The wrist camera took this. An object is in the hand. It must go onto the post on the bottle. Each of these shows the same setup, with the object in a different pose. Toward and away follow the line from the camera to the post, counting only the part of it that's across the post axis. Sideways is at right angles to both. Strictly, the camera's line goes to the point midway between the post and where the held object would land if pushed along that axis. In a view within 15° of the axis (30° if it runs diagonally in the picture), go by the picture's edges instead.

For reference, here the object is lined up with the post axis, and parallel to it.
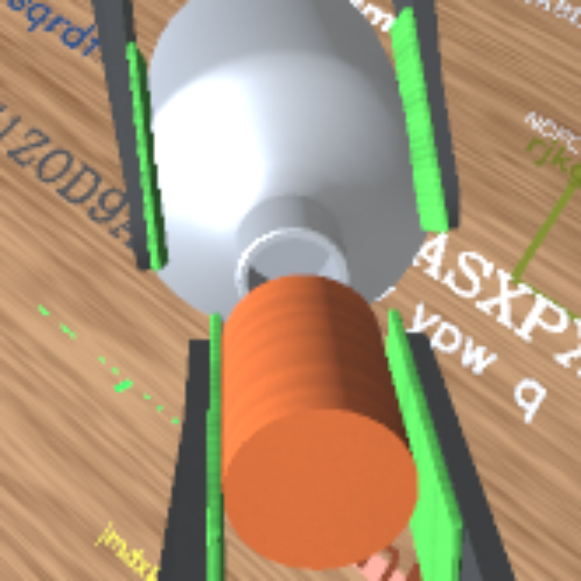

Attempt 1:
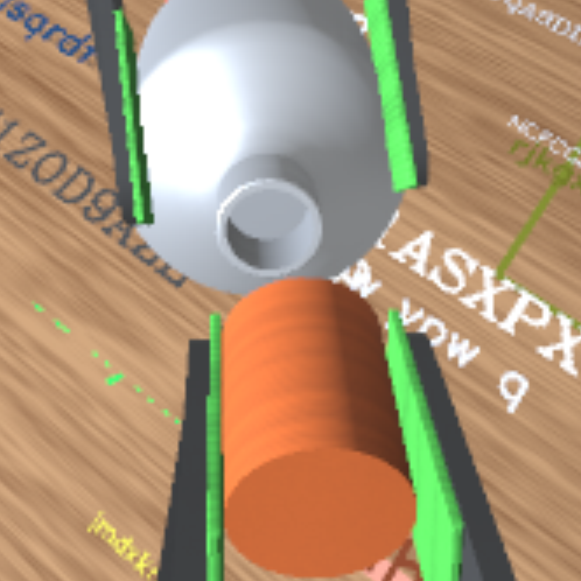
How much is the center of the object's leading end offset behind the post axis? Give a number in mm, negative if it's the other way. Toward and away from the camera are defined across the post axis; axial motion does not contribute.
4
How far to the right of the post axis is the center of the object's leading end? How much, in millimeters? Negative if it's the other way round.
3
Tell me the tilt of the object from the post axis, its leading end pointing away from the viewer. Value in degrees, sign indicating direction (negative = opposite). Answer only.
-12
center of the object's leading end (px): (301,337)
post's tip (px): (270,230)

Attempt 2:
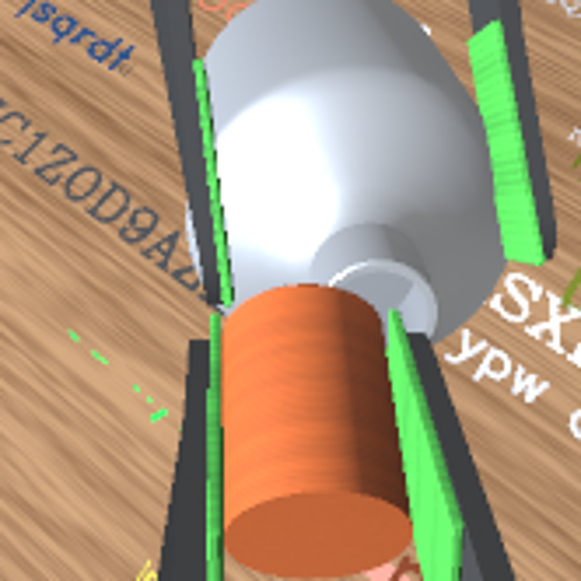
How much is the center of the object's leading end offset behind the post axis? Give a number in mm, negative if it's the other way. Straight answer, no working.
-3
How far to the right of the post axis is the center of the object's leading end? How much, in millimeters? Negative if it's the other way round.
-11
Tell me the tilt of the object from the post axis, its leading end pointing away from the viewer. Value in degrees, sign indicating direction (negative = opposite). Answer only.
-21
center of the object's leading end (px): (302,332)
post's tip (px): (378,316)

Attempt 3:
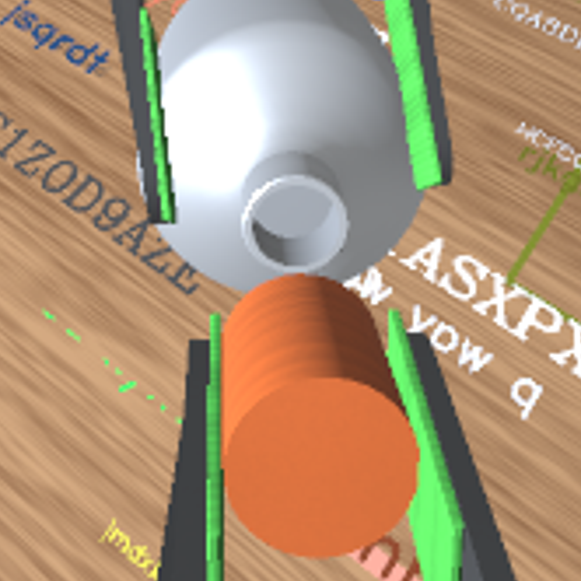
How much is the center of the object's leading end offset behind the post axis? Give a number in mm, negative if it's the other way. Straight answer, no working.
5
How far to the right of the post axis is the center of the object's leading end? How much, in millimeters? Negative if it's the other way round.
-2
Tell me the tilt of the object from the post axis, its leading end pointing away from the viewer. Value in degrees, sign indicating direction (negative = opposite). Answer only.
4
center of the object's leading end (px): (299,347)
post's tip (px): (296,226)

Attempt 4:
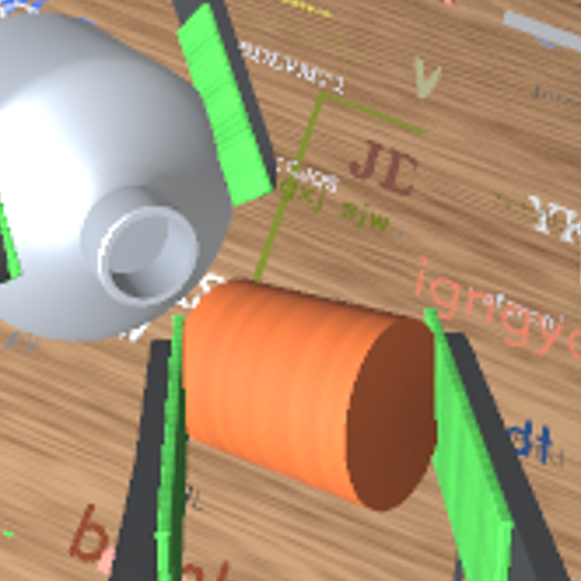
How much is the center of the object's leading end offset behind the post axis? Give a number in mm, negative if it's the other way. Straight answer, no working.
2
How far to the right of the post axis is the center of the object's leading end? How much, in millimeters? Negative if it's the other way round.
-1
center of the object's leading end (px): (227,359)
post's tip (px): (150,257)

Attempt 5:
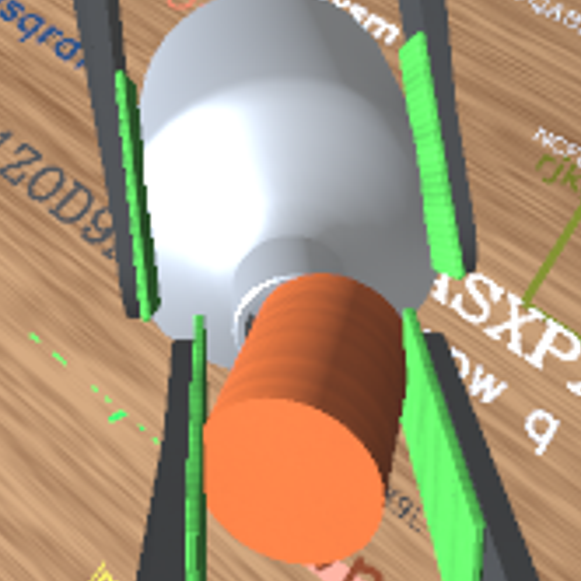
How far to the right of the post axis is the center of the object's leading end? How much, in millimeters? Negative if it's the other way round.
5
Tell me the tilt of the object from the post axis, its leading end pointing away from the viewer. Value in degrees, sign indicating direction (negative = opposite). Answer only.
3
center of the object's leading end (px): (332,343)
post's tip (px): (295,331)

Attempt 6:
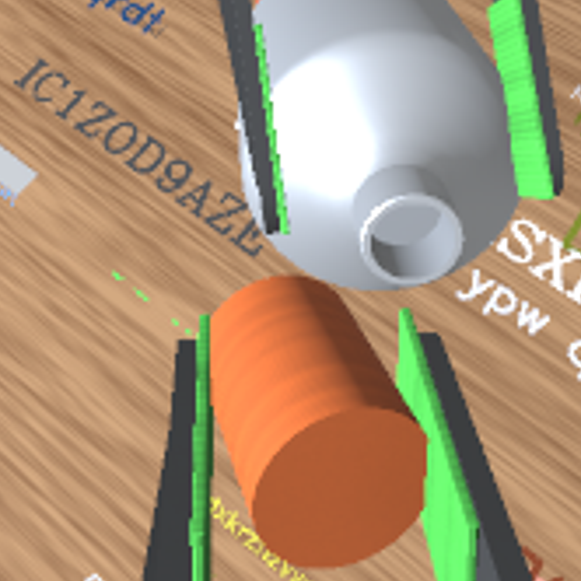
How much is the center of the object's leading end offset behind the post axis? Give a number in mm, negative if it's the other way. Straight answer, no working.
-7
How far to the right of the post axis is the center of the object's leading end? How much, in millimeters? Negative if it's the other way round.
-23
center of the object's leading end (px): (276,343)
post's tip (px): (412,241)
